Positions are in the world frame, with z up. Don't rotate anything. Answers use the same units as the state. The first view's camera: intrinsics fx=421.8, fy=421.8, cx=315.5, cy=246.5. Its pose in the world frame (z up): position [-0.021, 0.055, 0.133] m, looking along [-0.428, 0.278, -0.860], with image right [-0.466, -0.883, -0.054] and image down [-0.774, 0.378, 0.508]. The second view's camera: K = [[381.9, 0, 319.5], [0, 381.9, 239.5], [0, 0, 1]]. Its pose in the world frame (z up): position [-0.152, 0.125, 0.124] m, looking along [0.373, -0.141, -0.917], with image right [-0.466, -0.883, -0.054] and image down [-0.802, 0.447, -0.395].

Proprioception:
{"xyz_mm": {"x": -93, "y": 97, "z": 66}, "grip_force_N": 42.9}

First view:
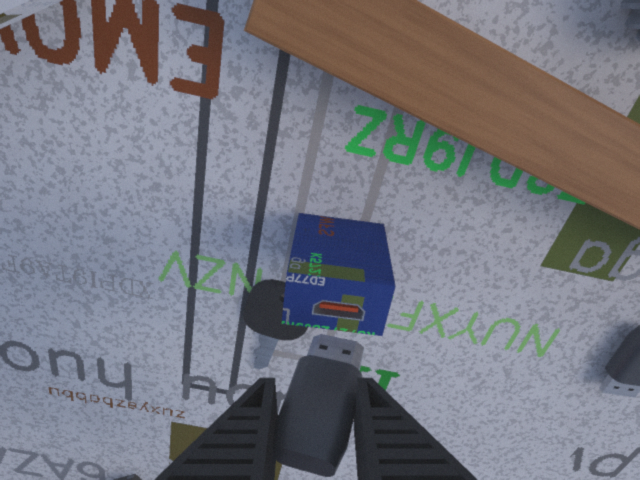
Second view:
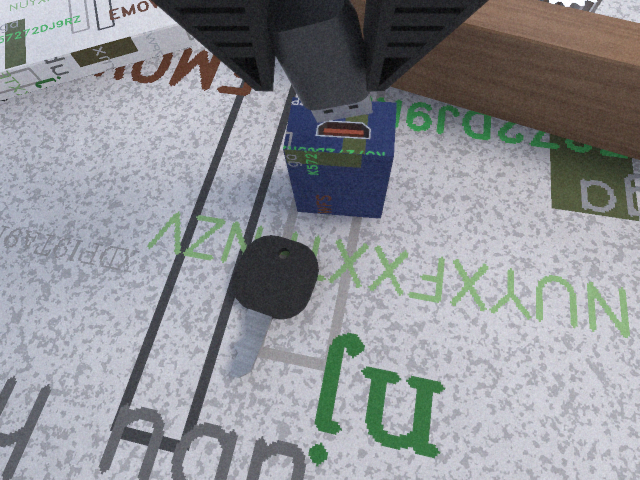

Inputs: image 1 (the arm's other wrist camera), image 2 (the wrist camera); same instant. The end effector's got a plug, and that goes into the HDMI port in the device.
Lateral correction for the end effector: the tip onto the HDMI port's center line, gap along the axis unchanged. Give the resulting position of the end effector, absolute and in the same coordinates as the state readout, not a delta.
{"x": -91, "y": 96, "z": 66}

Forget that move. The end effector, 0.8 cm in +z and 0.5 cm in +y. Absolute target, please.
{"x": -93, "y": 102, "z": 74}

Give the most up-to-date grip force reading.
42.9 N
